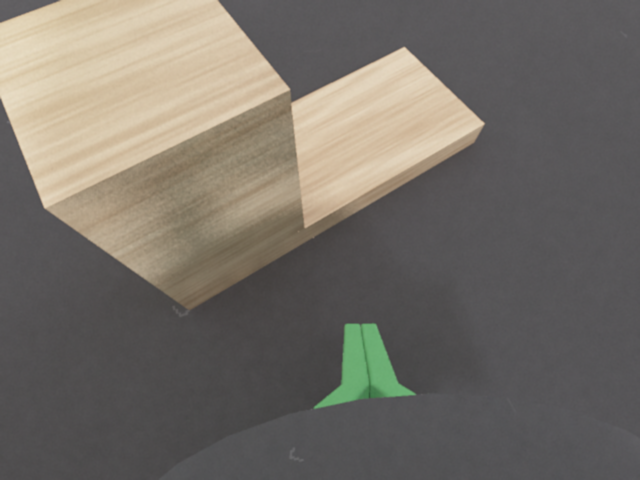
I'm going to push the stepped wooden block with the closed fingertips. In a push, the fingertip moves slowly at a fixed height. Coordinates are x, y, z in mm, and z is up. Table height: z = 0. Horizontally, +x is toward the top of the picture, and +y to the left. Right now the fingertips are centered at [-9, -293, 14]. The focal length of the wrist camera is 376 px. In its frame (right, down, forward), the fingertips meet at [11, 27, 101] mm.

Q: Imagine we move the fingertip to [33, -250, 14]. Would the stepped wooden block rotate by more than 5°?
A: Yes

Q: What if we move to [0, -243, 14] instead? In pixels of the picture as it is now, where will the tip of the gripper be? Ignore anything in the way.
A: [180, 306]

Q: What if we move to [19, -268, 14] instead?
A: [271, 243]
